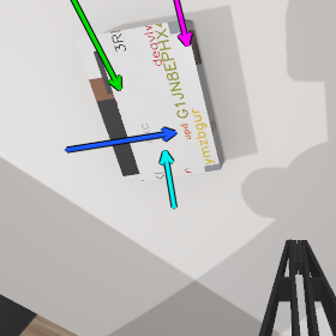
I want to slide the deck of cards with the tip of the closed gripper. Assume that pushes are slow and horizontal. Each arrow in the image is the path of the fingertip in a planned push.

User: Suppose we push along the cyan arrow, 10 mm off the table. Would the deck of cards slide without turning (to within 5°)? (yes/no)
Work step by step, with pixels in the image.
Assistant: The push goes from [174, 206] to [165, 152].
In the image, it goes mostly up.
The center of mass is at [157, 106].
The push's line passes through the center of mass.
Pushing up, through the center of mass, slides it with almost no turn.
Answer: yes
